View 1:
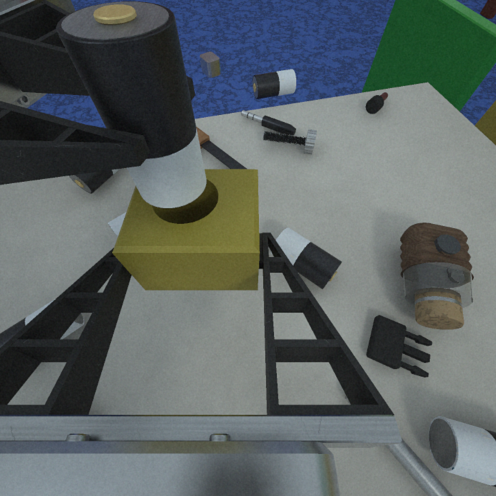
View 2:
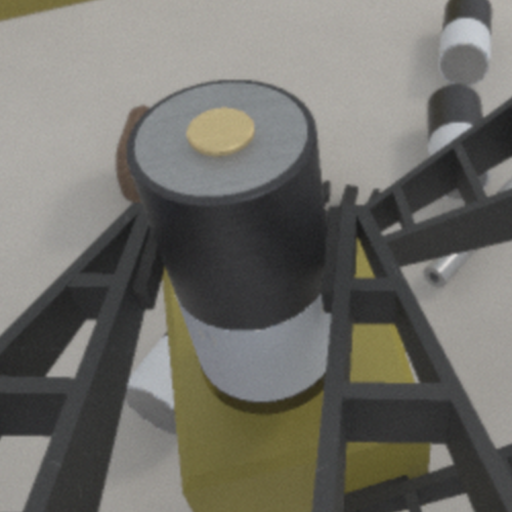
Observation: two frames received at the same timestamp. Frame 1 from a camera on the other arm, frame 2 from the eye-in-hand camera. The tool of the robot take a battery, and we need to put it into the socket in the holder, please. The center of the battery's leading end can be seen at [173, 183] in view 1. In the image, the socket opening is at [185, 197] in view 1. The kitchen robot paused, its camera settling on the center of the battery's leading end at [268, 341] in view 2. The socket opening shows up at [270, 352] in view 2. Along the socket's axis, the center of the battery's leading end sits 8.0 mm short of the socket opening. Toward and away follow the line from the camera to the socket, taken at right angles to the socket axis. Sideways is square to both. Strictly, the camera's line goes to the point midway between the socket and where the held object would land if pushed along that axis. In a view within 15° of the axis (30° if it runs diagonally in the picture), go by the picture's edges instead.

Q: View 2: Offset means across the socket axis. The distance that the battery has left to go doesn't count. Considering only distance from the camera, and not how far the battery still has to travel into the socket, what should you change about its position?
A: Move it farther from the camera
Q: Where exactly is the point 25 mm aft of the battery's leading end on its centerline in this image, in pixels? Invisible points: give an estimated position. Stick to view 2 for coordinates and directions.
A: [248, 254]
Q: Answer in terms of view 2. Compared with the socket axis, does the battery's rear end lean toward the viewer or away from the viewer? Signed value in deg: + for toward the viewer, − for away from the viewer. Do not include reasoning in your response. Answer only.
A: 0
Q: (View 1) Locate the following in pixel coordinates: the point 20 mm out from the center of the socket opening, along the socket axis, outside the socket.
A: [173, 157]
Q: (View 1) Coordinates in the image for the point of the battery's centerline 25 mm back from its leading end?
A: [152, 123]
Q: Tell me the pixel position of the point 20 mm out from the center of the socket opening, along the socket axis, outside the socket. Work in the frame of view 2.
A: [256, 290]
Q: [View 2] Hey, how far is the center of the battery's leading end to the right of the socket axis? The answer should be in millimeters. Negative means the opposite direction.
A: 0
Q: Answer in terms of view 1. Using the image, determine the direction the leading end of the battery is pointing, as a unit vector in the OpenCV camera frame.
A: [0.00, 0.53, 0.85]
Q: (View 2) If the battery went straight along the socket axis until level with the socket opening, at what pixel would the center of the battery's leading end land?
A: [274, 364]
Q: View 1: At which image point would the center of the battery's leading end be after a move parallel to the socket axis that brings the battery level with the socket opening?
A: [178, 198]
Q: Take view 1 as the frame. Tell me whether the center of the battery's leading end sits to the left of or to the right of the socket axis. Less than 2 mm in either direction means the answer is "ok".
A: Left
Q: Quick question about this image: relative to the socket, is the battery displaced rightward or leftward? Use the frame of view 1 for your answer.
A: It's displaced leftward.
